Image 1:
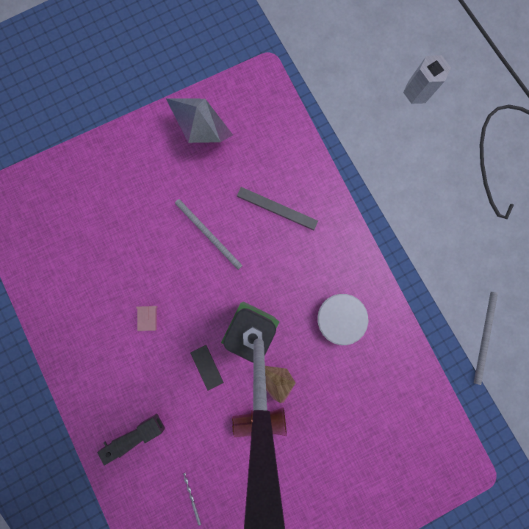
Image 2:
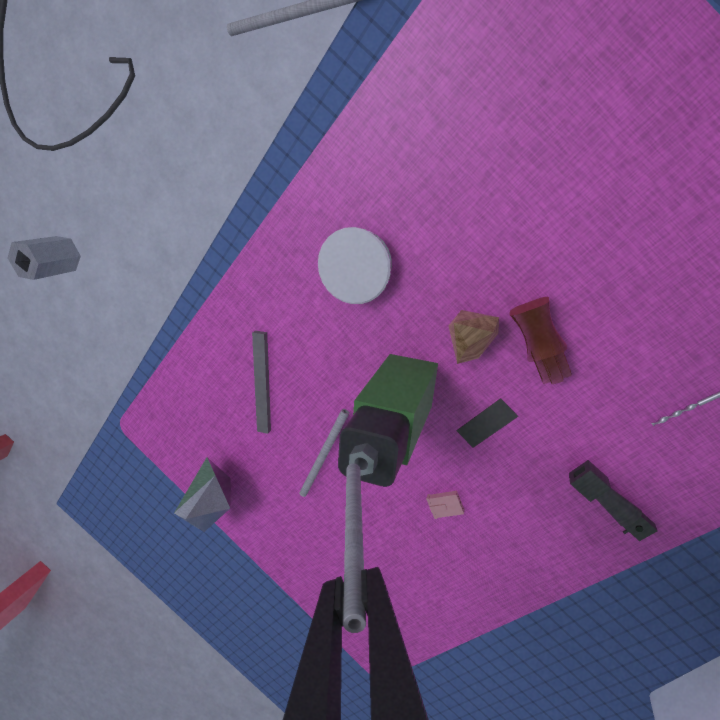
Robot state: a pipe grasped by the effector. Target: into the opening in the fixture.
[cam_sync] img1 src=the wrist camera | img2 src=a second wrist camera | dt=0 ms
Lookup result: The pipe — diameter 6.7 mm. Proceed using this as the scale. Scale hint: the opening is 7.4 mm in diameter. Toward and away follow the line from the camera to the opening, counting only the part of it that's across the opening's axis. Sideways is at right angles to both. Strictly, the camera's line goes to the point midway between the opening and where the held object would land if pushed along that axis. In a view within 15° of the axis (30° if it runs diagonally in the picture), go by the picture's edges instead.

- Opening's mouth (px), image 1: (252, 338)
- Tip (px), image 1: (258, 343)
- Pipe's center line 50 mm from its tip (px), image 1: (259, 388)
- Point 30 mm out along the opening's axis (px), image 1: (252, 344)
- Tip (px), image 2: (353, 469)
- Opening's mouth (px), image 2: (361, 463)
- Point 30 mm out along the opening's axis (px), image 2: (340, 499)
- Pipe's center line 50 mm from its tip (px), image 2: (353, 530)
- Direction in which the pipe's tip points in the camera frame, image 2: [-0.02, -0.24, 0.97]
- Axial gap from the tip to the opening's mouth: 12.0 mm
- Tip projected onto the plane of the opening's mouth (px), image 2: (361, 456)
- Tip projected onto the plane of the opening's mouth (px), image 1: (258, 340)
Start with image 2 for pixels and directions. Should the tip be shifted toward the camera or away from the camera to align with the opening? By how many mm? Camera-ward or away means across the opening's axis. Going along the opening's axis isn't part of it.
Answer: Away, 3.8 mm
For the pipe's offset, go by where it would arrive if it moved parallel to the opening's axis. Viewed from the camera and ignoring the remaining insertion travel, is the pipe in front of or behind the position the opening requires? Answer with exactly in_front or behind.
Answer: in_front
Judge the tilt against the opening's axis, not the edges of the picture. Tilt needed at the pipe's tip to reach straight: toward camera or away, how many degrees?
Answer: Toward, 15.3°
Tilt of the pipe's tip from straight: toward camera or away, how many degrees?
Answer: Away, 15.3°
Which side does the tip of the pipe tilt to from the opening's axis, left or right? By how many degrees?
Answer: Left, 13.9 deg
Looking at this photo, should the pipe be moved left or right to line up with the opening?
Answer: It should be moved right.
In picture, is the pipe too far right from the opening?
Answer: No
